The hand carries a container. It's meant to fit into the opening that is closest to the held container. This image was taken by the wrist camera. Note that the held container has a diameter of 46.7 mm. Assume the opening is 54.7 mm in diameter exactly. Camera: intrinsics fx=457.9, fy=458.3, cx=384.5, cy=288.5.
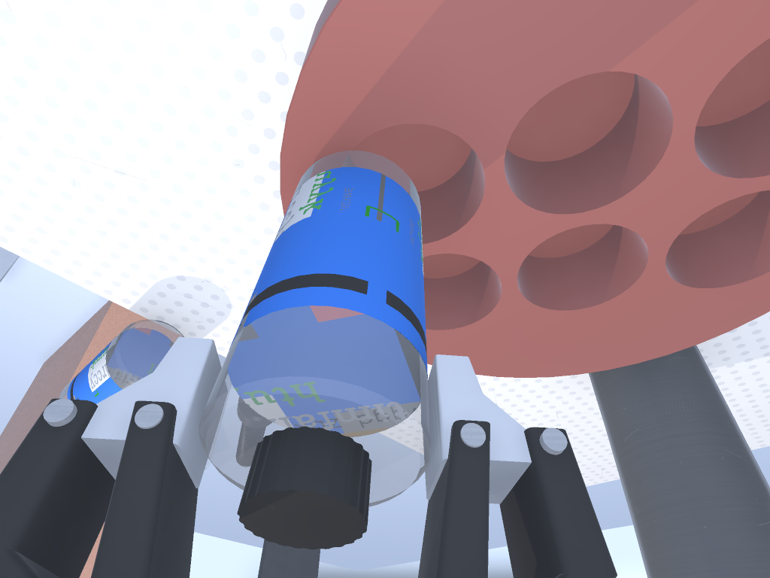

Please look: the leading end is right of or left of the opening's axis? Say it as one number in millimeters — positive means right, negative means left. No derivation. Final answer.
-20

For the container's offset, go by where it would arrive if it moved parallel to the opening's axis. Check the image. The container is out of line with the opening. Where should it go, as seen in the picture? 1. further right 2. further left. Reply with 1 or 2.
1

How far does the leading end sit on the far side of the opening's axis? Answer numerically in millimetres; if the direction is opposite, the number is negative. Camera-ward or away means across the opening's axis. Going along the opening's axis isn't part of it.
4

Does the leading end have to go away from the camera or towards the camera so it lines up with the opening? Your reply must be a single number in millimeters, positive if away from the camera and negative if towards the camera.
-4

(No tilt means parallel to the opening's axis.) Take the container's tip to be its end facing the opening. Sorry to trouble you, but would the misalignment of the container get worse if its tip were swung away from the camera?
Yes

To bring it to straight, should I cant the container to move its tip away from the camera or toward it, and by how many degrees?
Tip toward the camera, 9.3°
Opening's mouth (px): (411, 191)
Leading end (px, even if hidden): (357, 208)
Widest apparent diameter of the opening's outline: 147 px
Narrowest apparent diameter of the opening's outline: 121 px
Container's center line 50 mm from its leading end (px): (342, 294)
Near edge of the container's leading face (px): (357, 153)
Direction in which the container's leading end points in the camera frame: [0.04, -0.63, 0.78]
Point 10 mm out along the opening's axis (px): (411, 208)
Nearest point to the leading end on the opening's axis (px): (411, 201)
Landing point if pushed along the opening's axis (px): (358, 199)
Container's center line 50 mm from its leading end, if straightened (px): (348, 313)
